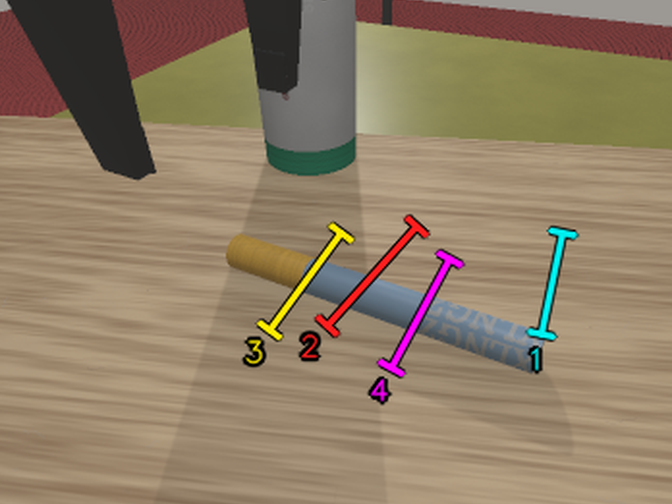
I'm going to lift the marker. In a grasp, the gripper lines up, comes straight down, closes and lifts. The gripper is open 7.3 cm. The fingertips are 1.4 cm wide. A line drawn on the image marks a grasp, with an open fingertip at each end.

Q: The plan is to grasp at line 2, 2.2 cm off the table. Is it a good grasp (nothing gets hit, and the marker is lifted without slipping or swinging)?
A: No
